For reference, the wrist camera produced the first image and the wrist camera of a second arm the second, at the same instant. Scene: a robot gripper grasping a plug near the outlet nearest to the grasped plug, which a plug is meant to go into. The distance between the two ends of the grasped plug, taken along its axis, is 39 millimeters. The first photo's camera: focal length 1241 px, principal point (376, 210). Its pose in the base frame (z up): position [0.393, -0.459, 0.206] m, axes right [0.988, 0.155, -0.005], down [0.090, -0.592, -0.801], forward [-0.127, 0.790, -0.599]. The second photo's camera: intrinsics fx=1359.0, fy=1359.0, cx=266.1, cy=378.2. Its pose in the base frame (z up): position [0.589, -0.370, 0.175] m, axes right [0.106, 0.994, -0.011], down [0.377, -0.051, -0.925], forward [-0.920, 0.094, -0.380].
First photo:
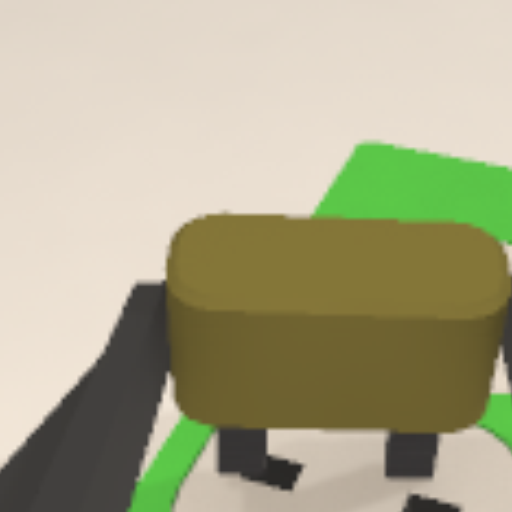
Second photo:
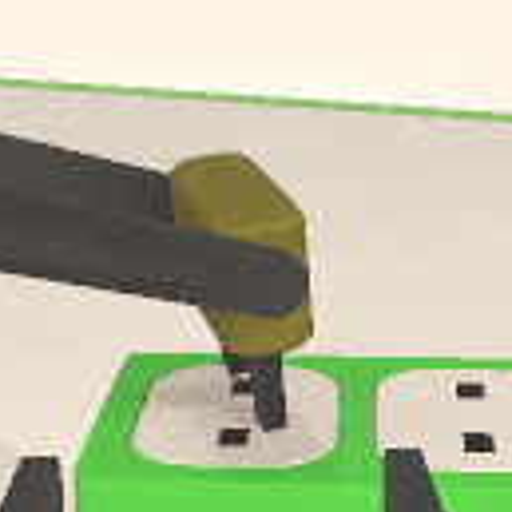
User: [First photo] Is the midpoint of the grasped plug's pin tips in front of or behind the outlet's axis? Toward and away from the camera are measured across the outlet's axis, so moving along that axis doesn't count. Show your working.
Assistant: The first photo: lower end at (325, 466), outlet at (350, 492)
The second photo: lower end at (253, 395), outlet at (239, 411)
Let g be the gap along the axis, d the offset away from the first photo's camera, and s the offset to the right in the first photo
s ≈ -3.1 mm
In the first photo it looks 3.5 mm out along the axis: 0.65 g + 0.76 d + 0.01 s = 3.5
In the second photo it looks 2.8 mm out along the axis: 0.92 g + 0.11 d - 0.39 s = 2.8
Solving: g = 1.3 mm, d = 3.5 mm
Final answer: Behind

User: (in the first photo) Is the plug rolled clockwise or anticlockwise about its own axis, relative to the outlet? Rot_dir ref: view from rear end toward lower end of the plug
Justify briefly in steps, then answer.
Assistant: Across its lower end, its midline runs from (218, 463) to (431, 468)
Matched to the outlet, that would run from (227, 433) to (426, 500)
So it's rolled about 21° anticlockwise
Final answer: Anticlockwise

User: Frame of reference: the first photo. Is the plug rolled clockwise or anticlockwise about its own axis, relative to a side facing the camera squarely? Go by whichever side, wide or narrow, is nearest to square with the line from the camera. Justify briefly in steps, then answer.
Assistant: Across its lower end, its midline runs from (218, 463) to (431, 468)
Square to the camera, that would run from (218, 459) to (431, 473)
So it's rolled about 3° anticlockwise
Final answer: Anticlockwise

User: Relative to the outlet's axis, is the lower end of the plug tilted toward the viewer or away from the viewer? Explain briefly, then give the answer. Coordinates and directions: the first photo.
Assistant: If it were straight, the plug would be seen about 42° from end-on
It's seen about 36° from end-on
Its rear end leans 42 - 36 = 6° toward the viewer, so its lower end points away from the viewer
Final answer: Away

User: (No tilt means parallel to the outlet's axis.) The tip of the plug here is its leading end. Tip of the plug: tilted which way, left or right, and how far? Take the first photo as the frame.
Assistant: 4° to the left

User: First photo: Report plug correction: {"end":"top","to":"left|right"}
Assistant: {"end":"top","to":"left"}

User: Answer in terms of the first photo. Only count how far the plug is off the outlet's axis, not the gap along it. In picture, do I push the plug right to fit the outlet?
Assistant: Yes

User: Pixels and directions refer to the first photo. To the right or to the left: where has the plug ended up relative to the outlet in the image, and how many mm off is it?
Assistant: To the left, 3.1 mm
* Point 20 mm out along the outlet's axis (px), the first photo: (347, 382)
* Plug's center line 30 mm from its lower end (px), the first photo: (336, 311)
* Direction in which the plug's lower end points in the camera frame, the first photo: [-0.07, 0.74, 0.67]
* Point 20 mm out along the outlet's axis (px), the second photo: (237, 302)
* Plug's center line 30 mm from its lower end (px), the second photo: (237, 237)
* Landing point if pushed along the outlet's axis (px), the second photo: (253, 401)
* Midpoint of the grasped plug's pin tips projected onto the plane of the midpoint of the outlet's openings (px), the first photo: (325, 472)
